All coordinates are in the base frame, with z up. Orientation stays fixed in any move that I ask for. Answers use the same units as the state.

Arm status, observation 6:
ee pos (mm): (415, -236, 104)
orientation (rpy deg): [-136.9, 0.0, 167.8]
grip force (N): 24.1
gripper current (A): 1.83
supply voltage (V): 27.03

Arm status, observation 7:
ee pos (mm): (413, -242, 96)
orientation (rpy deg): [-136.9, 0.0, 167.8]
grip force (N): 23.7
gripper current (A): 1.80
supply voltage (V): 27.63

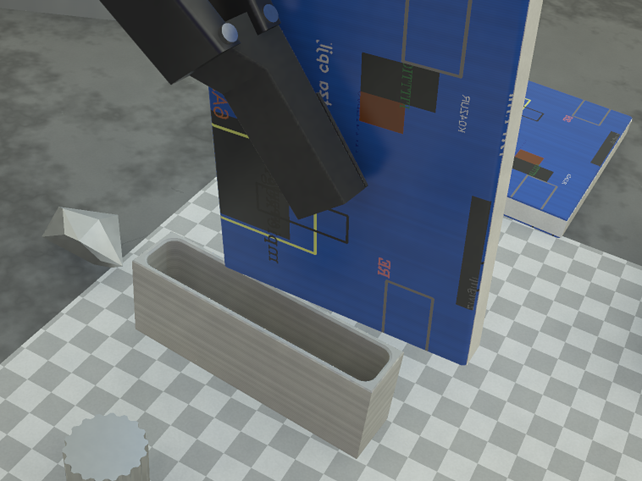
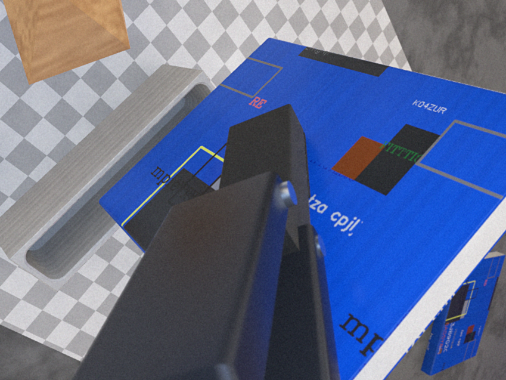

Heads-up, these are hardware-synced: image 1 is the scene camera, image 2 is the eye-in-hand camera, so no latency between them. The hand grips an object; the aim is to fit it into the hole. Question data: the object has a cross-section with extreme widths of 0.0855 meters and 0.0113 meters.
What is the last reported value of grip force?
23.7 N
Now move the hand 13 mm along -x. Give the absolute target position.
(400, -242, 96)
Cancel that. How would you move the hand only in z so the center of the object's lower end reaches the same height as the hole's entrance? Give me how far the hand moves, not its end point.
(0, 0, -14)
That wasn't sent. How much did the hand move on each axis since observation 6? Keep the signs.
(-2, -6, -8)
